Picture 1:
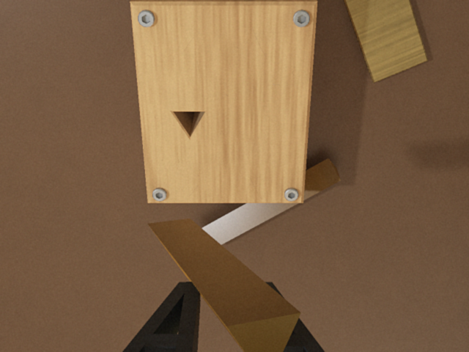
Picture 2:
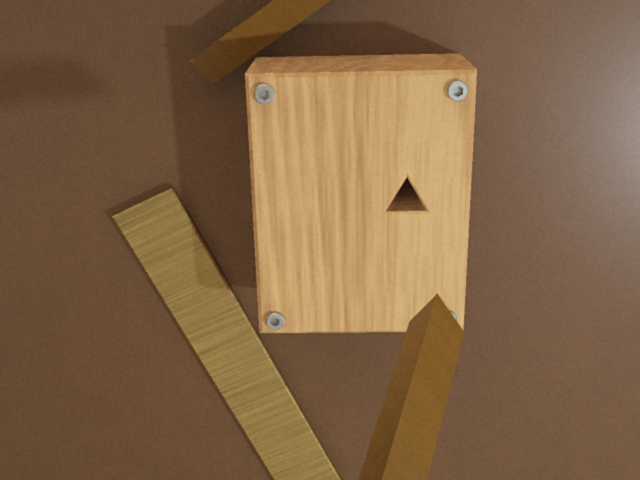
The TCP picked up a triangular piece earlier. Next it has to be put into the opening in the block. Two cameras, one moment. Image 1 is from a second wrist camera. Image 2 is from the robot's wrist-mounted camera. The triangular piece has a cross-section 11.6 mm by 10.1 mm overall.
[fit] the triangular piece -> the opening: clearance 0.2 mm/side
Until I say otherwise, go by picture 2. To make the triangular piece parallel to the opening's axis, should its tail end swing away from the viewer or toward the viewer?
toward
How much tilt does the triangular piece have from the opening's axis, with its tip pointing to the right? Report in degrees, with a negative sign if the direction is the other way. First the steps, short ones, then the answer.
Tip at (436, 315)
30 mm back along its center line: (401, 436)
If it were straight, that would be at (457, 395)
The difference has a component of 65.7 px to the left
At about 5.72 px/mm, that's 65.7 / 5.72 = 11.5 mm
Its tail end leans asin(11.5 / 30) = 23° that way, so its tip points to the right
Answer: +23
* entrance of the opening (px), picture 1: (189, 120)
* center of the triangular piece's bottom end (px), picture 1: (169, 233)
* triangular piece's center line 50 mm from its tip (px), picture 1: (222, 292)
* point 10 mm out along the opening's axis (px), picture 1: (187, 131)
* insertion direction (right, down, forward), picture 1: [0.00, -0.49, 0.87]
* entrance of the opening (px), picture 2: (406, 200)
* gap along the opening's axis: 75.3 mm
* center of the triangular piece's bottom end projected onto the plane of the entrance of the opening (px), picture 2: (406, 200)
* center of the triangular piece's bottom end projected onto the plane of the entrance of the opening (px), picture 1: (189, 120)
